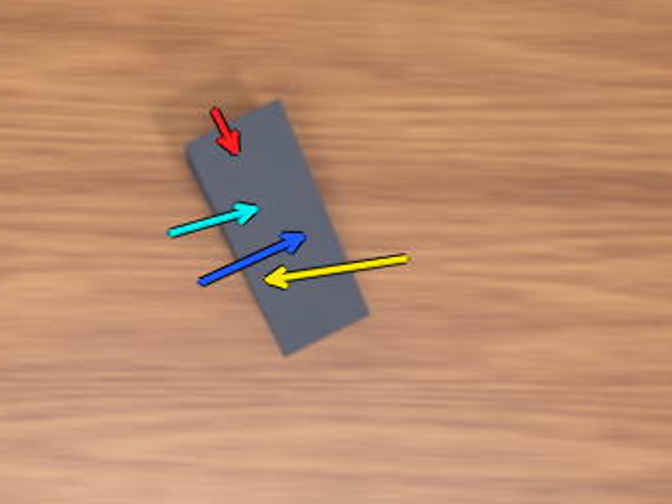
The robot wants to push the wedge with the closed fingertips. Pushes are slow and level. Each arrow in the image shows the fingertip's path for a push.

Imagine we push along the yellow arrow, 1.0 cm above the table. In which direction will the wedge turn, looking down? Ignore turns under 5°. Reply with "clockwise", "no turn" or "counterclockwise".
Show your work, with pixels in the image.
The push goes from (404, 258) to (268, 279).
In the image, it goes mostly left.
The center of mass is at (265, 205).
The push's line passes below the center of mass.
Pushing left, below the center of mass, turns it clockwise.
Answer: clockwise
